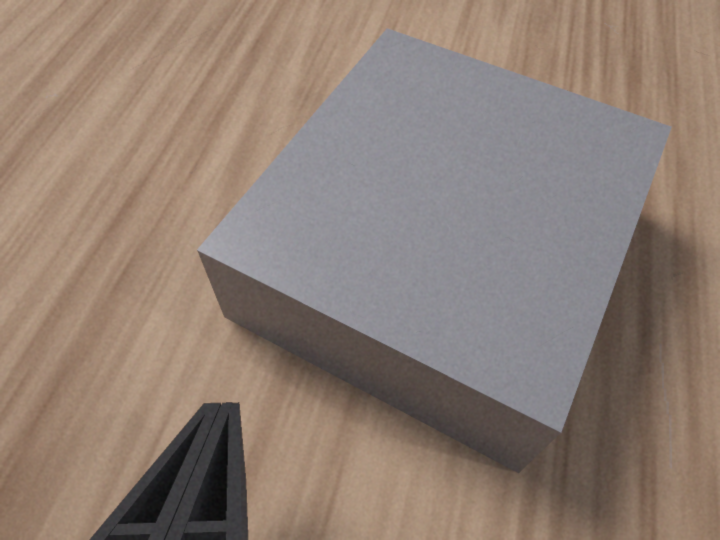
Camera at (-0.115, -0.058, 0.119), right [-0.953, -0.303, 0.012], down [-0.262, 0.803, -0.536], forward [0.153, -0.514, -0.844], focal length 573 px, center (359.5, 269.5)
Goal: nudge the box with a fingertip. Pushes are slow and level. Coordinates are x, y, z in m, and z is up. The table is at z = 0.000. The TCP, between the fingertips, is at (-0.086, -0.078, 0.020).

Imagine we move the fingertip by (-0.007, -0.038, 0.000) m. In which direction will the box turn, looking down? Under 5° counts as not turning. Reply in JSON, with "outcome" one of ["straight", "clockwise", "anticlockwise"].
{"outcome": "clockwise"}
